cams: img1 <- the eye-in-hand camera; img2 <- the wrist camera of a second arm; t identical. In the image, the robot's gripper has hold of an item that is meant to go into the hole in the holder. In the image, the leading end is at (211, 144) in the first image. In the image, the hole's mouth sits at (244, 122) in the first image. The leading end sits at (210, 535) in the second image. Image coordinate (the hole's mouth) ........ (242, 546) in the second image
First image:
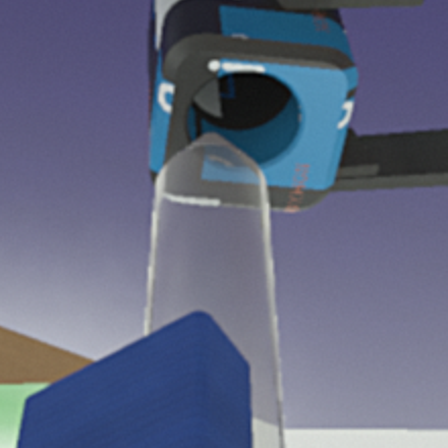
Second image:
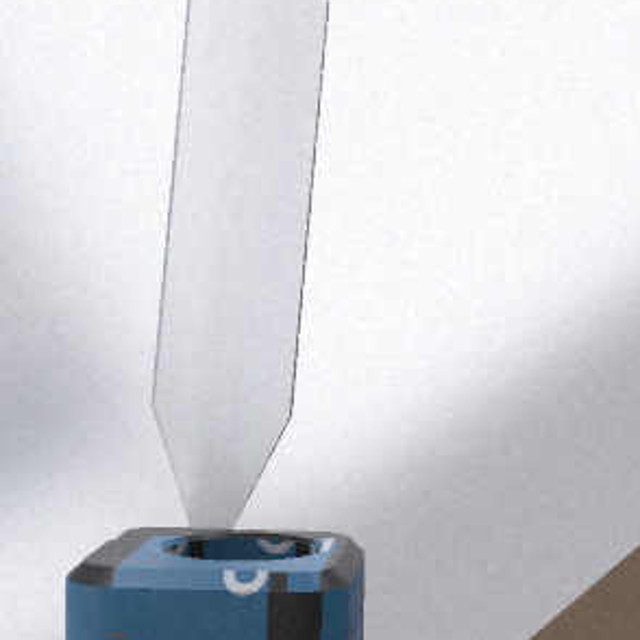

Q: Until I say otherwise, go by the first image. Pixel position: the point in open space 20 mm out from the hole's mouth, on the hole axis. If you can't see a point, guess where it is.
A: (254, 196)

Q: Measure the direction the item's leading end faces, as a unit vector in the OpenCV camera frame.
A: [0.00, -0.57, 0.82]

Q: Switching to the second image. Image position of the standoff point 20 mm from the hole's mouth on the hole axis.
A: (245, 375)

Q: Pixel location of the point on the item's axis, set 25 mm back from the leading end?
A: (229, 326)

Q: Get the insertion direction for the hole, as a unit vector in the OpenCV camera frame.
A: [-0.03, 1.00, 0.07]

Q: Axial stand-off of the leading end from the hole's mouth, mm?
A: 0 mm

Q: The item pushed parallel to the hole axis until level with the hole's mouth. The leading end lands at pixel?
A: (210, 538)

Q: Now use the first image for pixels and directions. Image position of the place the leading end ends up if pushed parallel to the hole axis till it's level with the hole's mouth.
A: (211, 143)

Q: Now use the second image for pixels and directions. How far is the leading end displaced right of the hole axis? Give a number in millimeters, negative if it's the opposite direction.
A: -4

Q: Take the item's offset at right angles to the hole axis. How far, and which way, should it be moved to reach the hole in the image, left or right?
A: 4 mm right

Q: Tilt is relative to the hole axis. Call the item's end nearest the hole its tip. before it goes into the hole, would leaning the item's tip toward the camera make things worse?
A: yes

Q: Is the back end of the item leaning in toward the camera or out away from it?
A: away

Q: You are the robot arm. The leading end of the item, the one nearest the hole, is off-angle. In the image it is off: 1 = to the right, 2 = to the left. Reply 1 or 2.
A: 2

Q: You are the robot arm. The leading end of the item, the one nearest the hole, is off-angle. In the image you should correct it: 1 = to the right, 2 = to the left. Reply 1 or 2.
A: 1

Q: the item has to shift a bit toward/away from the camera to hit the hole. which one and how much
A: toward, 5 mm

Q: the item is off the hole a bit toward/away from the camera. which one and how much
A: away, 5 mm
